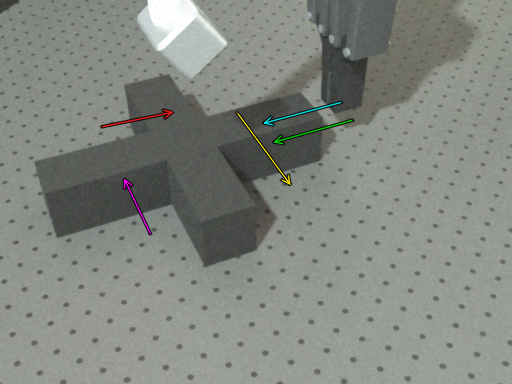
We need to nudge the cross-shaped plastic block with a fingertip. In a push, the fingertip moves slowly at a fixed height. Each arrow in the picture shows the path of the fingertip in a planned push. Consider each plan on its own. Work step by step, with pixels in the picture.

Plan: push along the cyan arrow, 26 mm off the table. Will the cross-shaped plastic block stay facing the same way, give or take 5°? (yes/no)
Center of mass: (185, 161)
Path: (341, 102) to (264, 123)
The line of the push goes through the center of mass.
That leaves almost no lever to turn it.
Answer: yes

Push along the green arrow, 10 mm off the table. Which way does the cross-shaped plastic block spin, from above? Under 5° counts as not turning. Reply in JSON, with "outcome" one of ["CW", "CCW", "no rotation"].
Center of mass: (185, 161)
Path: (352, 120) to (274, 142)
Looking along the push, its line passes 1 mm right of the center of mass.
That leaves almost no lever to turn it.
Answer: {"outcome": "no rotation"}
